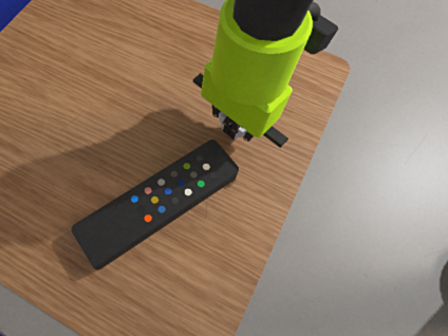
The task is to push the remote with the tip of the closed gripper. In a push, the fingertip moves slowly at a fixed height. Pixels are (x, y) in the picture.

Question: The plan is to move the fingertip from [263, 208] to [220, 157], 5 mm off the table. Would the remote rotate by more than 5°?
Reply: Yes
